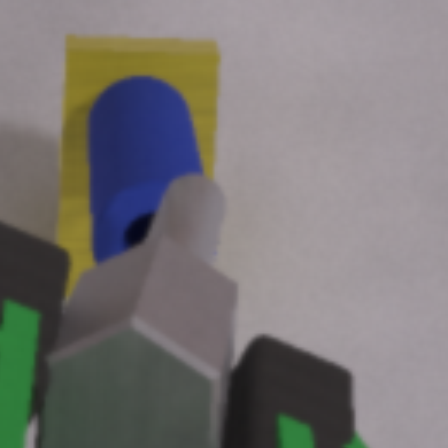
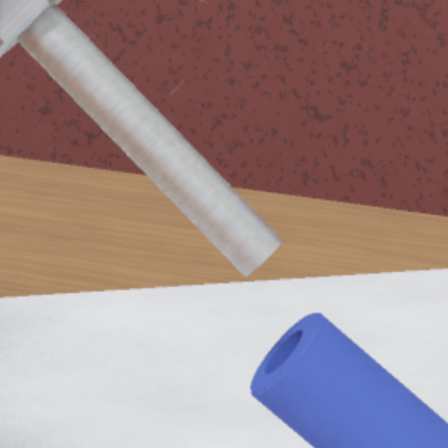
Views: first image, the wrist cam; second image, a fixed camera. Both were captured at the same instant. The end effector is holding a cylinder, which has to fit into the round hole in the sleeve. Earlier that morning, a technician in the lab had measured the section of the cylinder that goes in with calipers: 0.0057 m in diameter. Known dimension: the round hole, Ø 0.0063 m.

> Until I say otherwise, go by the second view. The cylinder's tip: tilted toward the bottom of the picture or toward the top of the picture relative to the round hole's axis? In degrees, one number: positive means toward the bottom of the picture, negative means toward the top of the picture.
5

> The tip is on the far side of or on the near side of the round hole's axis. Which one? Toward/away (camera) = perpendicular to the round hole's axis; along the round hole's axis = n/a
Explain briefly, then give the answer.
The second view: tip at (264,258), round hole at (283,351)
The first view: tip at (194,205), round hole at (155,243)
Let g be the gap along the axis, d the offset away from the second view's camera, and s the offset downward in the second view
s ≈ -6.4 mm
In the second view it looks 8.2 mm out along the axis: 0.97 g + 0.25 d = 8.2
In the first view it looks 3.9 mm across the axis (right is positive): -1.0 d - 0.03 s = 3.9
Solving: g = 9.4 mm, d = -3.7 mm
Final answer: near side

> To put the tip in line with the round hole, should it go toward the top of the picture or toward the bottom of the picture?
down

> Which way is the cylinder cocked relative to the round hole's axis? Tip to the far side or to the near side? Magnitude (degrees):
near side, 7°
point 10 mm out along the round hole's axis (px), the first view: (159,280)
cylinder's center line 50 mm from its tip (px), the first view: (137,384)
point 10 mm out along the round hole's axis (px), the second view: (217,295)
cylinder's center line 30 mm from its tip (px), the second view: (72,59)
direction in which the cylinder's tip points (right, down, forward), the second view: [0.69, 0.72, 0.08]
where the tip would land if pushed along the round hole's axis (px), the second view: (327,313)
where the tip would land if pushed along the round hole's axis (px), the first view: (187,174)
